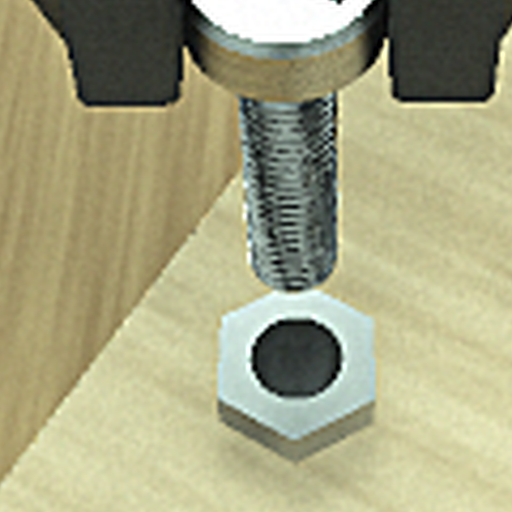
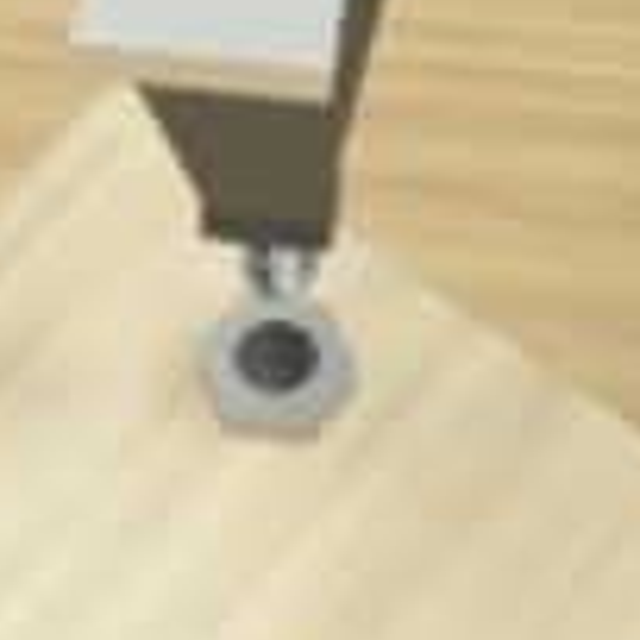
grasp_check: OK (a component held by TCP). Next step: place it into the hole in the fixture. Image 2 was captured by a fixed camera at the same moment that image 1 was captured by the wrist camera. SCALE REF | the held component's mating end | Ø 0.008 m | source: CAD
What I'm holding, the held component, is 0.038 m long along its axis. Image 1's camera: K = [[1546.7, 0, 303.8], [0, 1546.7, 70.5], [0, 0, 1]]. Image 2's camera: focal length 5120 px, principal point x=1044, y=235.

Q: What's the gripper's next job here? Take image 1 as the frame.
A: It's lined up and straight, so guide it straight in.
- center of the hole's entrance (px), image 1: x=296, y=357
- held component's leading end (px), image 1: x=293, y=257
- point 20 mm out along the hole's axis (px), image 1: x=292, y=248
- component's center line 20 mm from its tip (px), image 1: x=288, y=123
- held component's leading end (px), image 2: x=278, y=271
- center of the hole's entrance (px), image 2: x=276, y=356
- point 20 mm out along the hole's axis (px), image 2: x=274, y=260
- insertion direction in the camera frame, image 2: [-0.12, 0.52, 0.85]
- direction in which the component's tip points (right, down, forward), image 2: [-0.12, 0.52, 0.85]
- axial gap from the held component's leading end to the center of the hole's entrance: 17.9 mm
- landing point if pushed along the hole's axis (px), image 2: x=279, y=357
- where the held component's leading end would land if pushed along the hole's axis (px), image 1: x=297, y=354
